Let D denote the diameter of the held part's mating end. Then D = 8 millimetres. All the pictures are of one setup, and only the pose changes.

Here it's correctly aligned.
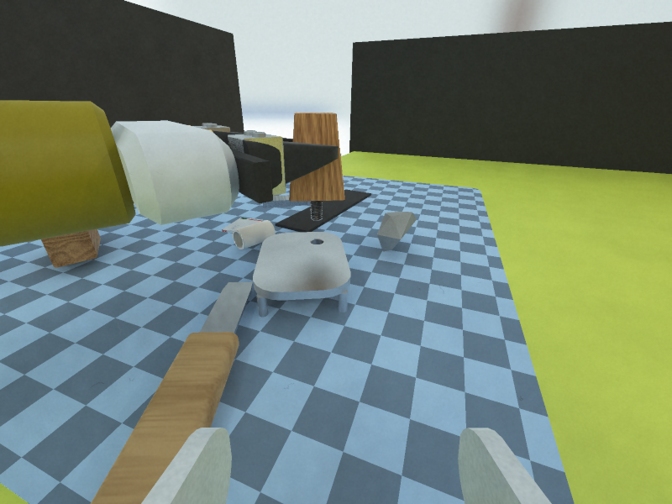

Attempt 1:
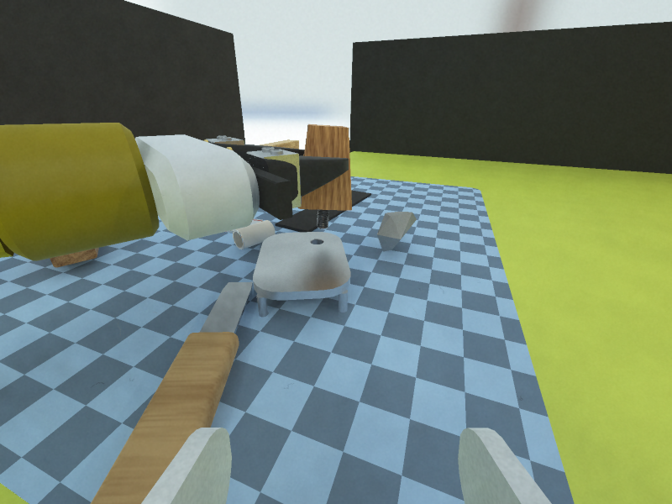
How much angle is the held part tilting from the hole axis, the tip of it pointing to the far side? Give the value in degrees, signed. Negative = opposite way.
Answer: -2

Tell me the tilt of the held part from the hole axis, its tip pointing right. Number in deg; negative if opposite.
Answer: -3

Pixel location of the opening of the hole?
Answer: [317, 241]

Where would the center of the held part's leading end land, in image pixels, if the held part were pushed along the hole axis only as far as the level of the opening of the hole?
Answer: [322, 240]

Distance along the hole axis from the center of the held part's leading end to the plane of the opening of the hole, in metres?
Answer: 0.0101 m

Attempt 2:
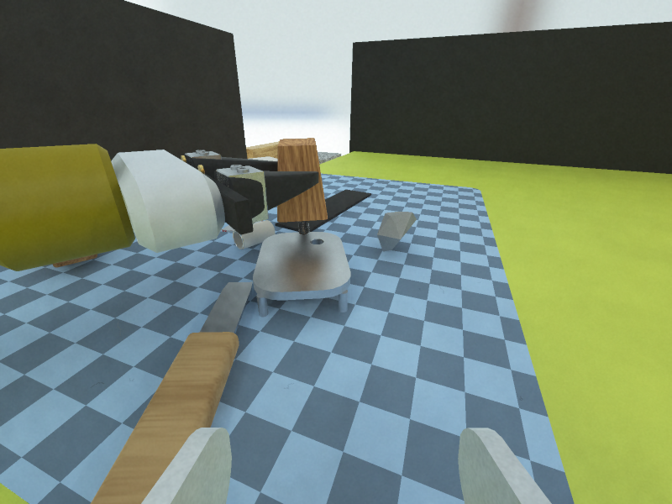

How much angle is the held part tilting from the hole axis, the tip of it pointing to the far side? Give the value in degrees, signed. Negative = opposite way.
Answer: +5

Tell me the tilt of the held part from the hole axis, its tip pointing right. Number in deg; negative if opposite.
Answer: +2

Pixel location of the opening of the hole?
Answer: [317, 241]

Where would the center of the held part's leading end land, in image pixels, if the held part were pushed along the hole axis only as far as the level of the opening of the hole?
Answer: [304, 233]

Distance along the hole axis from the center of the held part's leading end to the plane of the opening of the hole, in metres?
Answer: 0.0005 m

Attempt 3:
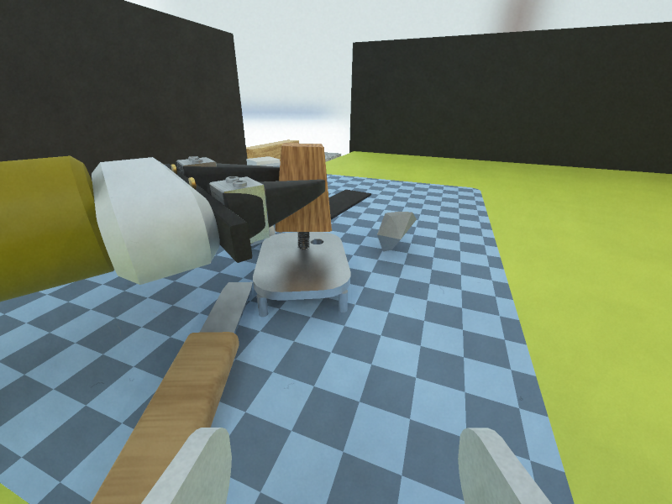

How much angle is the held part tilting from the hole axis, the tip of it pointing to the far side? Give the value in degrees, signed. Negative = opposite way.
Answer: -2

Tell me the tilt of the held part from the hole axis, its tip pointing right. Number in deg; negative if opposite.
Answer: -2

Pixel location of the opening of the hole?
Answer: [317, 241]

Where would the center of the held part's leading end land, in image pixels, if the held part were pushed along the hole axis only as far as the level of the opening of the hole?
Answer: [303, 248]

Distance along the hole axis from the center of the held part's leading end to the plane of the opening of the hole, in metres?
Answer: 0.0006 m

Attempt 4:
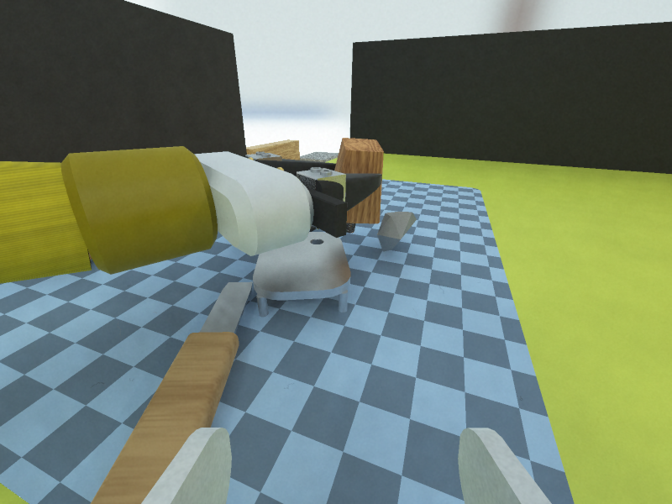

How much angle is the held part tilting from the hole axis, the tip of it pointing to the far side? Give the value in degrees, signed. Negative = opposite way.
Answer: +12

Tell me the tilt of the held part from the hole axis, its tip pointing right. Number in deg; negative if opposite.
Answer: -5

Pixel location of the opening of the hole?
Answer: [317, 241]

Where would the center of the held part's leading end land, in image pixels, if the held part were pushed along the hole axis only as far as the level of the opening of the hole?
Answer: [349, 231]

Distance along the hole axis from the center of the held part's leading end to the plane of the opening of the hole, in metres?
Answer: 0.0009 m

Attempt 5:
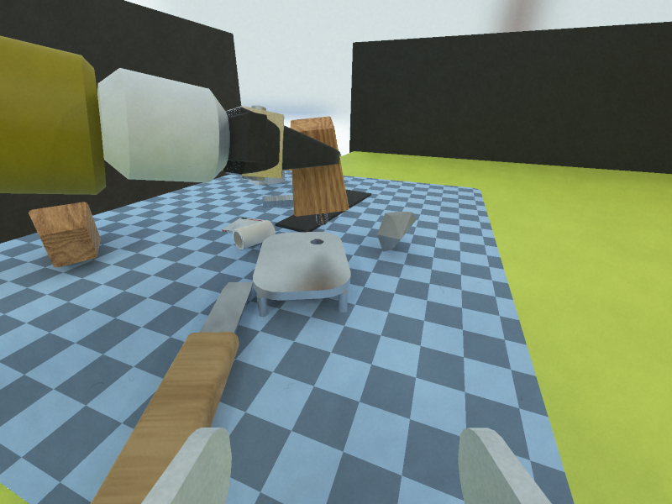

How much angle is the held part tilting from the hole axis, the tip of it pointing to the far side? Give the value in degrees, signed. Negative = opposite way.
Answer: +13

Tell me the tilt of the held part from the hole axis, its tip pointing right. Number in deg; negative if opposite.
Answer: +5

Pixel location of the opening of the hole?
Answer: [317, 241]

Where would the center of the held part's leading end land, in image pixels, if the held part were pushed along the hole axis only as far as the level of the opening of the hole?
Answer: [322, 240]

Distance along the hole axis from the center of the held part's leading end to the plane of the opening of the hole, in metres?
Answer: 0.0136 m
